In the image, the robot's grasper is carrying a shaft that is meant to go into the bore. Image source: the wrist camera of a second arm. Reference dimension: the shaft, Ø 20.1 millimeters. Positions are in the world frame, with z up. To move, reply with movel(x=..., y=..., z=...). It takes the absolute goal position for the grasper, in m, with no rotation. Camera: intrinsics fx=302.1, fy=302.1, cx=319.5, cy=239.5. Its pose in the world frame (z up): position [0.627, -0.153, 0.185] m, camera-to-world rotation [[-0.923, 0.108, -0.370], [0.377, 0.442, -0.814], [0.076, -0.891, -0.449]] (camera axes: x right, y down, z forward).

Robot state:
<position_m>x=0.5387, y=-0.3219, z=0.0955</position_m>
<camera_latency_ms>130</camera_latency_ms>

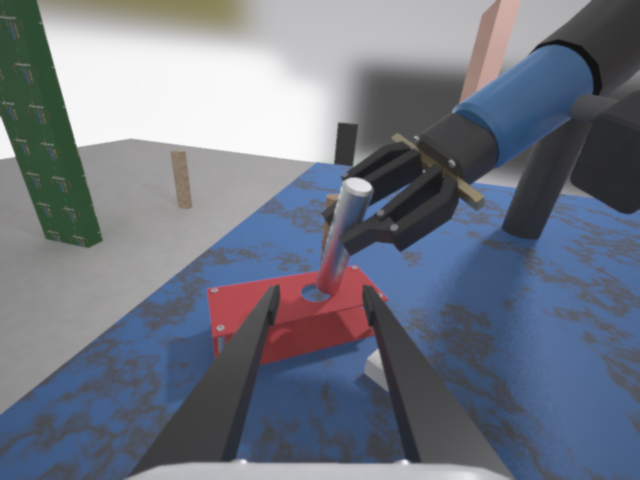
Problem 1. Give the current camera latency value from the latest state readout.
130 ms

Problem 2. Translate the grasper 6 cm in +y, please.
movel(x=0.5387, y=-0.2619, z=0.0955)
